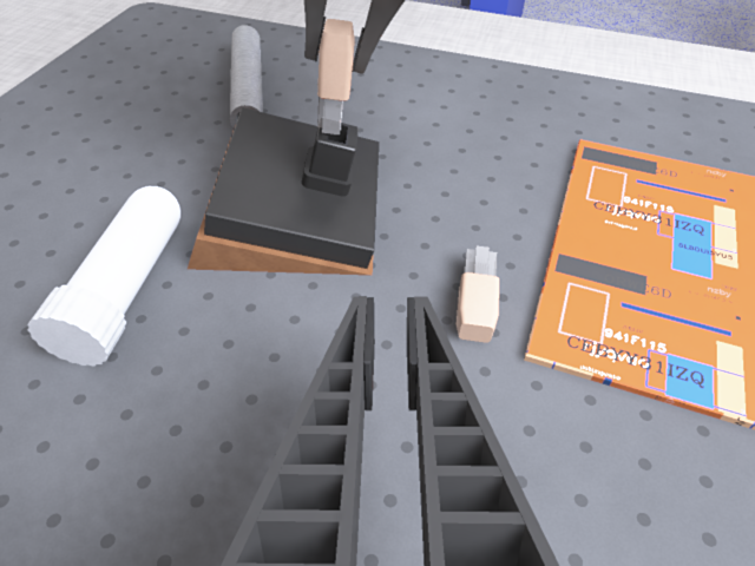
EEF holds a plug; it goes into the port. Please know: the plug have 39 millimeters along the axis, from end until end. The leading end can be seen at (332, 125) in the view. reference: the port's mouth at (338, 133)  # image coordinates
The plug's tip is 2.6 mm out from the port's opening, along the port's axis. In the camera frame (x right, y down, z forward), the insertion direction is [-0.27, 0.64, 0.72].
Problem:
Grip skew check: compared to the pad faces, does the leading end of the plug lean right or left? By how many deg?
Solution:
Right, 9 degrees

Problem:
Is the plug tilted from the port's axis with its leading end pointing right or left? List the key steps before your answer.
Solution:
Leading end at (332, 125)
30 mm back along its center line: (336, 51)
If it were straight, that would be at (350, 54)
The difference has a component of 13.4 px left
At about 2.89 px/mm, that's 13.4 / 2.89 = 4.6 mm
Its rear end leans asin(4.6 / 30) = 9° that way, so its leading end points right
Final answer: Right

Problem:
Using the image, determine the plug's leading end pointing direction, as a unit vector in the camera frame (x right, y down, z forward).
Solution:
[-0.11, 0.67, 0.74]

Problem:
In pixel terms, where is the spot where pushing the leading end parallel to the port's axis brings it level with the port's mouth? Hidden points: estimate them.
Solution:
(330, 131)

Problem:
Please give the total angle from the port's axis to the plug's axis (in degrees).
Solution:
9 degrees

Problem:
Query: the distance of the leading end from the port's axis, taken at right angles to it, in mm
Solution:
3.0 mm
